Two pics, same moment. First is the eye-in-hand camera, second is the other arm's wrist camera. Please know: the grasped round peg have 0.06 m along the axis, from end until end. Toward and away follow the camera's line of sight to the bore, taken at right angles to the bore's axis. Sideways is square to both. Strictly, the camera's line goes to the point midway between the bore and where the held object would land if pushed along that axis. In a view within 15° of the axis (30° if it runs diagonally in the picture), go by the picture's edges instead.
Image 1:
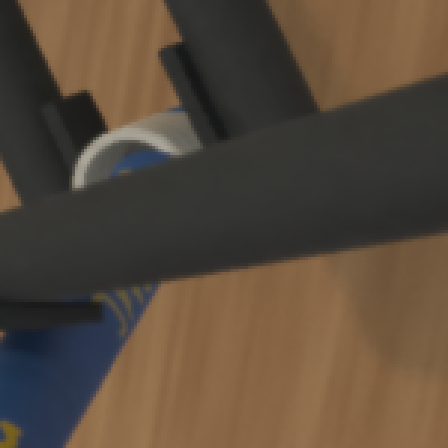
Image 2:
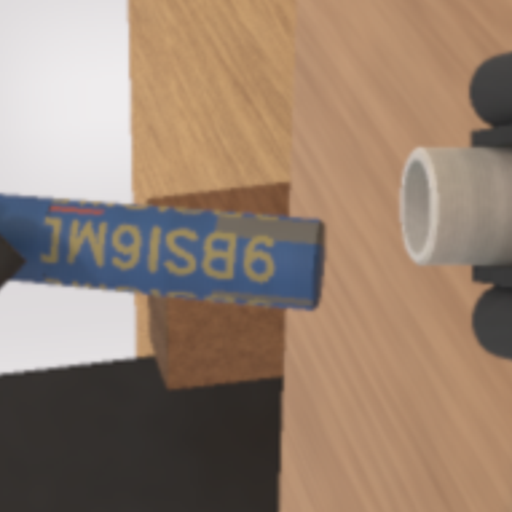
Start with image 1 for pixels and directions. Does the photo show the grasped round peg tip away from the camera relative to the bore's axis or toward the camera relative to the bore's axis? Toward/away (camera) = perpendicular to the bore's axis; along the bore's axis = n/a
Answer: toward

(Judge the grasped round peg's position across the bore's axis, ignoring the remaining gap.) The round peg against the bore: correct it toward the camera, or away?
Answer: away
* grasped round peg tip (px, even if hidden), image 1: (158, 190)
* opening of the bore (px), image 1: (129, 184)
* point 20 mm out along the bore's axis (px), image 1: (62, 214)
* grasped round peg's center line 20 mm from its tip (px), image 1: (102, 278)
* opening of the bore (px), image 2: (416, 206)
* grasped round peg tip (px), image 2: (321, 265)
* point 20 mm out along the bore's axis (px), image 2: (240, 207)
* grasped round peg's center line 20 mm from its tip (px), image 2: (148, 250)
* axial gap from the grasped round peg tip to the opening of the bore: 10.4 mm
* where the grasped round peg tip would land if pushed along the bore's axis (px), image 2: (412, 265)
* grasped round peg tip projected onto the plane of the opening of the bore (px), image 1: (190, 174)
